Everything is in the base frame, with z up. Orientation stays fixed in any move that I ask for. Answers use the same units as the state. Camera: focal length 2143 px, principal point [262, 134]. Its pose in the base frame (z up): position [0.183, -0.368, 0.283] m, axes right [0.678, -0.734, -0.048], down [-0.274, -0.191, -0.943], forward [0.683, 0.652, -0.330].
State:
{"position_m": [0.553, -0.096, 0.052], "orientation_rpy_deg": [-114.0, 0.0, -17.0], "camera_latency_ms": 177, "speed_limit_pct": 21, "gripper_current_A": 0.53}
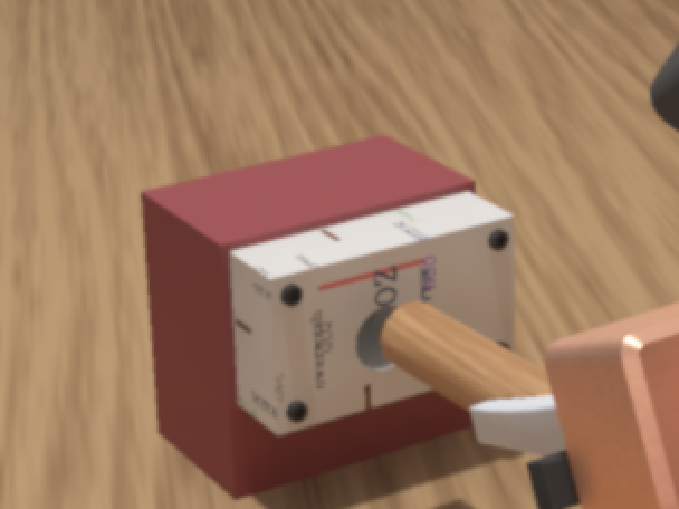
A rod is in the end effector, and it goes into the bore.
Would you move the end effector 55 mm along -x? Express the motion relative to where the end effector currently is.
[-0.055, 0.000, 0.000]
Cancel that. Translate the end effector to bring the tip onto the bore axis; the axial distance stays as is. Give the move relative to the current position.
[0.000, 0.000, -0.006]
